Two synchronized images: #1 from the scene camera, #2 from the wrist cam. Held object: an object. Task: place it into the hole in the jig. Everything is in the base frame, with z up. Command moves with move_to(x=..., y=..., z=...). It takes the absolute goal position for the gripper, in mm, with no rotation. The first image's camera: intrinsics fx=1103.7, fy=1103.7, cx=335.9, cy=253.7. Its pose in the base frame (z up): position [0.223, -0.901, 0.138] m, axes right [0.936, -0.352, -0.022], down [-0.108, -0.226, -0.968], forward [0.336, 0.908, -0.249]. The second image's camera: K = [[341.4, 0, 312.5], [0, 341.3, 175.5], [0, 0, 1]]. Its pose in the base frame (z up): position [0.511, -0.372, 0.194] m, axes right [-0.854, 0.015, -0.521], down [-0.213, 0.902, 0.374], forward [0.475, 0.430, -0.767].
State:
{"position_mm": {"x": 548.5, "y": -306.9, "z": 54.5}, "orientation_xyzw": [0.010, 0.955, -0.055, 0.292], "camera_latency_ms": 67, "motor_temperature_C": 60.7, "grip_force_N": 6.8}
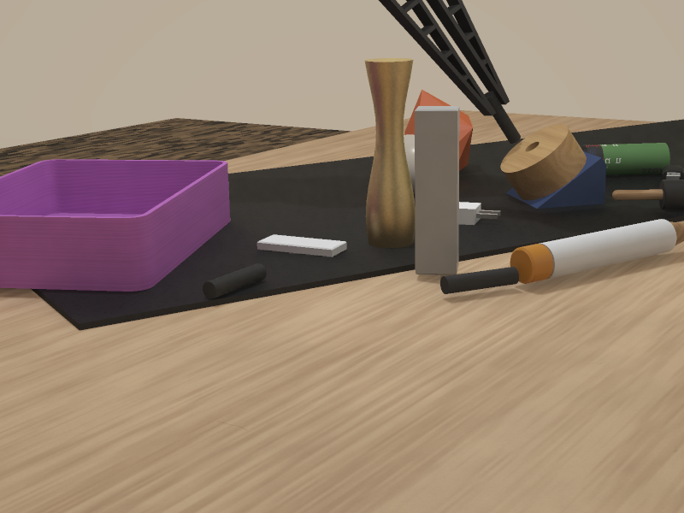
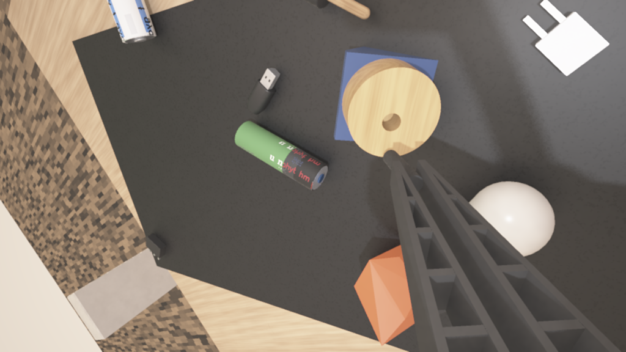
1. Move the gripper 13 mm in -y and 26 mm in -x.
move_to(x=522.5, y=-319.9, z=54.5)
